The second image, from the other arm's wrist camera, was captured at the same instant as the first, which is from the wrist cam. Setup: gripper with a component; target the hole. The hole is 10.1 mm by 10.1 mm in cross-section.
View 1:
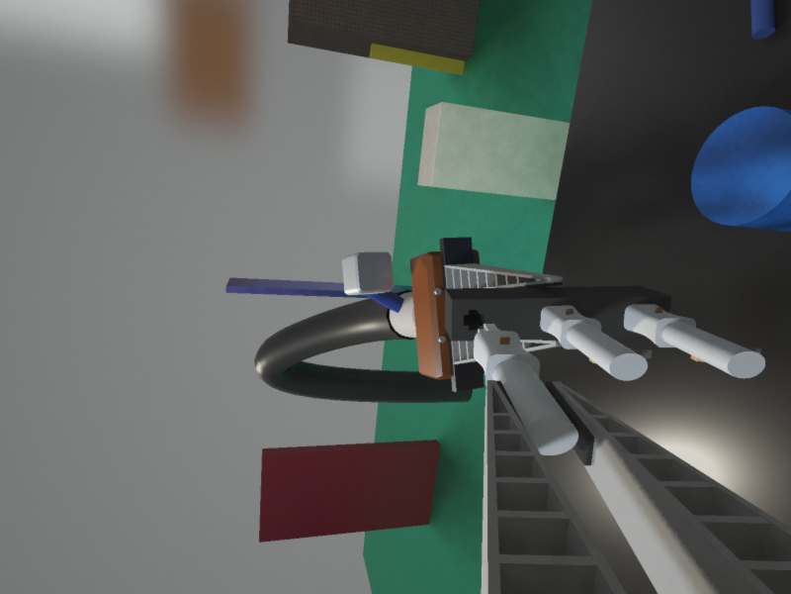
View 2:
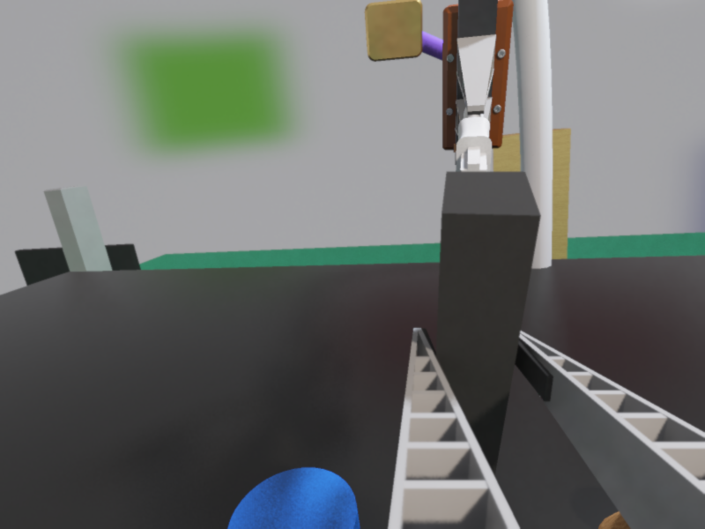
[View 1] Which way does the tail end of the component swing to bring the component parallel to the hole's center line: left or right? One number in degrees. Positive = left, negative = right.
-2
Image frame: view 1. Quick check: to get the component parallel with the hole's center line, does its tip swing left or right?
left
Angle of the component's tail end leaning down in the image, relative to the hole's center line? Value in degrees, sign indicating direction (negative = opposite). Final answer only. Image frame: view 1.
+1
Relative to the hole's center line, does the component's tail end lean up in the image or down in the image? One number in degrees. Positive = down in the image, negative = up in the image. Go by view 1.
+1
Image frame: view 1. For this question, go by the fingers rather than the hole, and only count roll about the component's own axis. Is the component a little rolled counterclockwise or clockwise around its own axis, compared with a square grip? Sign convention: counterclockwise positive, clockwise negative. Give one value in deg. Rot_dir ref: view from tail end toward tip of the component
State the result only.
0
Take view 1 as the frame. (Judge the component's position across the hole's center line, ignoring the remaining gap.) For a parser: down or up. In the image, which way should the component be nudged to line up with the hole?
down
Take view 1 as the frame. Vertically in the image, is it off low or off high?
High
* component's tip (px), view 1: (488, 333)
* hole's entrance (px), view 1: (474, 320)
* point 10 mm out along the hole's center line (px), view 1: (478, 325)
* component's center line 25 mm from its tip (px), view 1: (500, 353)
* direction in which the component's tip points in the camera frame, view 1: [0.01, -0.22, 0.98]
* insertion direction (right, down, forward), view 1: [-0.02, -0.21, 0.98]
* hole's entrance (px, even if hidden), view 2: (481, 208)
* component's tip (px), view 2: (473, 175)
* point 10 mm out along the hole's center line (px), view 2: (480, 195)
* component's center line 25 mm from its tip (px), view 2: (473, 152)
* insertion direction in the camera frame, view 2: [-0.22, 0.53, -0.82]
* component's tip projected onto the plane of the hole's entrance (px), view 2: (474, 210)
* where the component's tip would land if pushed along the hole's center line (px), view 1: (475, 316)
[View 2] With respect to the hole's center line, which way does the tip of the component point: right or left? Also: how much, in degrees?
1 degree left
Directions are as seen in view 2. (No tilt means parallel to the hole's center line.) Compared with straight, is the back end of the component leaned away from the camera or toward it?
Toward the camera
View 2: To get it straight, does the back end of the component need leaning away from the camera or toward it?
Away from the camera
